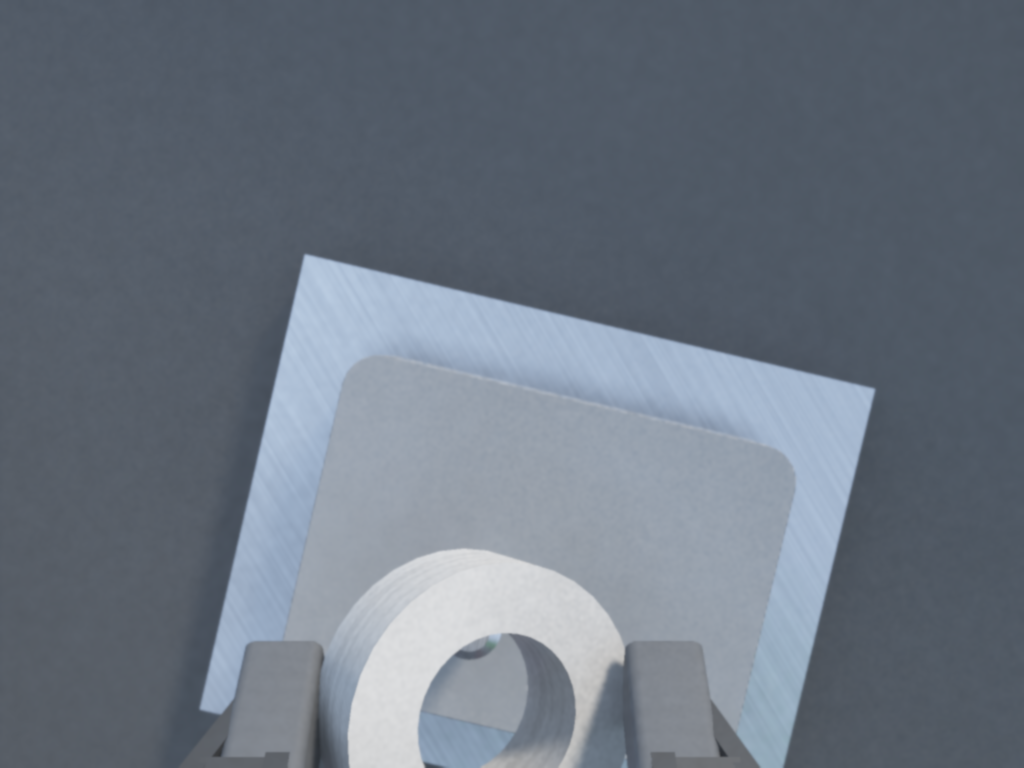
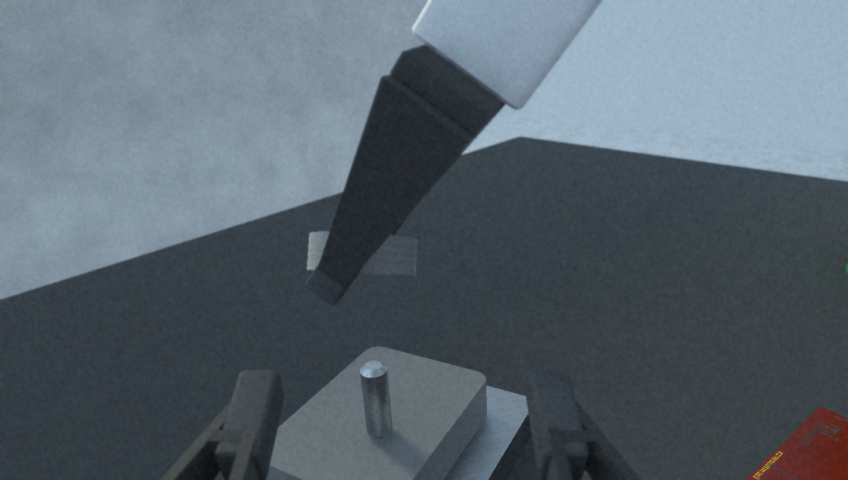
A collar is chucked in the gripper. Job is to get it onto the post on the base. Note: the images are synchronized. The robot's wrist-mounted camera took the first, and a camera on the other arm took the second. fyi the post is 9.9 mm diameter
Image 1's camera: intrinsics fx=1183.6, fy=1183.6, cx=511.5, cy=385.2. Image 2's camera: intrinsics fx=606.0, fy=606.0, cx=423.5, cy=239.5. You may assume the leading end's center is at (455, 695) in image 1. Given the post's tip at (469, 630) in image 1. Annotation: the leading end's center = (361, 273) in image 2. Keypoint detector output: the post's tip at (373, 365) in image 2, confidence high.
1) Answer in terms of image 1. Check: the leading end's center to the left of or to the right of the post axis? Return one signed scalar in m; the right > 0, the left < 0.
0.000
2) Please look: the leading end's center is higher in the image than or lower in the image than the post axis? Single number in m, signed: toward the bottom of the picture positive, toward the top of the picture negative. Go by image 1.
0.000
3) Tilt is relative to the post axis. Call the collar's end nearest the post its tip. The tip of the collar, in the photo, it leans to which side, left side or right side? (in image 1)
left
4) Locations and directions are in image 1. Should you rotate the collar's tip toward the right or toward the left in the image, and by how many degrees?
Toward the right, 26°
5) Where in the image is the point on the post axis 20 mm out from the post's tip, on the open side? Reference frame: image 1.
(464, 664)
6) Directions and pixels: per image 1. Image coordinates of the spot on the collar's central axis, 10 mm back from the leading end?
(490, 715)
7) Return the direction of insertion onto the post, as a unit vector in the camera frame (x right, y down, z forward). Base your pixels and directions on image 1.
[0.00, -0.02, 1.00]
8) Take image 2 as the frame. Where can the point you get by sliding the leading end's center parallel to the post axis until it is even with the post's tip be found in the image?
(371, 365)
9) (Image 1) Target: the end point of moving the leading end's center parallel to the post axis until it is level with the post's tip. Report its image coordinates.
(466, 627)
